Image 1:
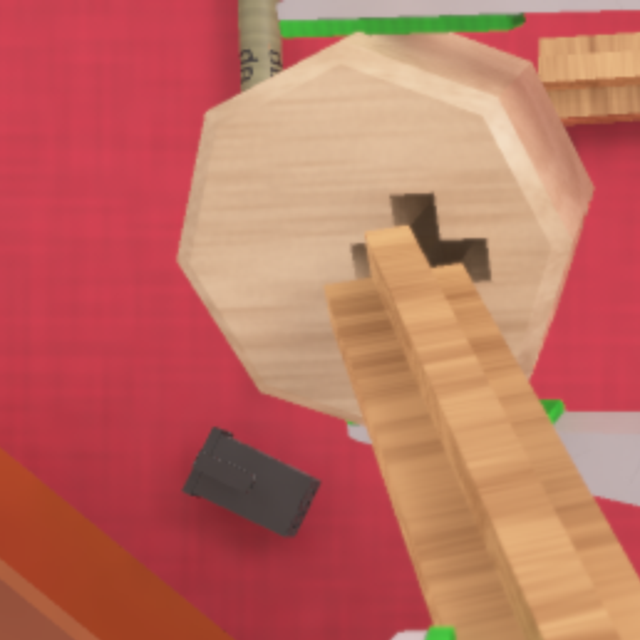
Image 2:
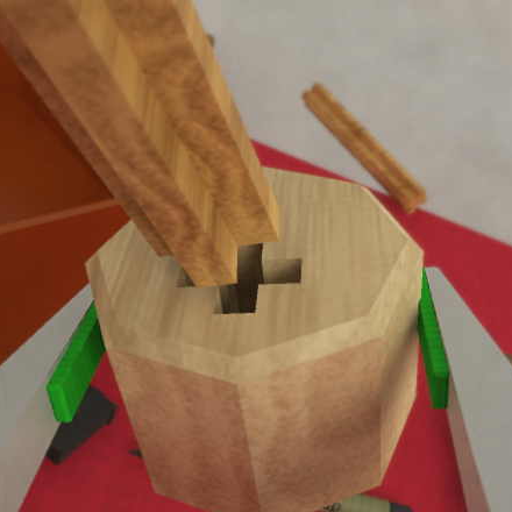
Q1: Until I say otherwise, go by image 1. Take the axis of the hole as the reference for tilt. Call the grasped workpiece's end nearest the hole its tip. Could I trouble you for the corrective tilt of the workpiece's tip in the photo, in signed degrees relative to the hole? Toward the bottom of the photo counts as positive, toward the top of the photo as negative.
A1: +7°
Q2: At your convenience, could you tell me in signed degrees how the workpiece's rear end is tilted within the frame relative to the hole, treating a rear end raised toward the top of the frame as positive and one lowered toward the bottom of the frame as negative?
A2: -7°
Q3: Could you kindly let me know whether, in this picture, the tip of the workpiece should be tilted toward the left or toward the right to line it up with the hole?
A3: The tip should be tilted toward the right.
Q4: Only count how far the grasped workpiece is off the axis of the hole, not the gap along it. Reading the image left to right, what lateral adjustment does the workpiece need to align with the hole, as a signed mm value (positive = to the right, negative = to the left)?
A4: +2.2 mm
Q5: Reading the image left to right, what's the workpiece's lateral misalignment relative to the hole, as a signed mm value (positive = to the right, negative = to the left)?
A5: -2.2 mm
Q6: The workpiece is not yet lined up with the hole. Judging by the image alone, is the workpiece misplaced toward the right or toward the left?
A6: Toward the left
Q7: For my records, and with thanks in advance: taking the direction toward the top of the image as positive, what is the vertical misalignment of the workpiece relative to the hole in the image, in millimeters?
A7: -2.4 mm
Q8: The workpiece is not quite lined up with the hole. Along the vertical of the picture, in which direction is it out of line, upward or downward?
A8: Downward
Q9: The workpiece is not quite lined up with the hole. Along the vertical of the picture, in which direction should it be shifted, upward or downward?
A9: Upward
